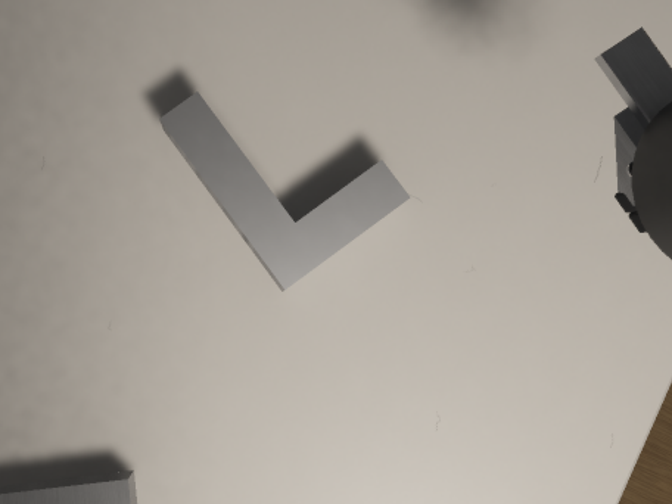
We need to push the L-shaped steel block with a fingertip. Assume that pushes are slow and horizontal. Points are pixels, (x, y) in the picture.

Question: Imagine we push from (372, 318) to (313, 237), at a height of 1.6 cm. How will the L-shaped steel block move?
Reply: It slides along with almost no turn.
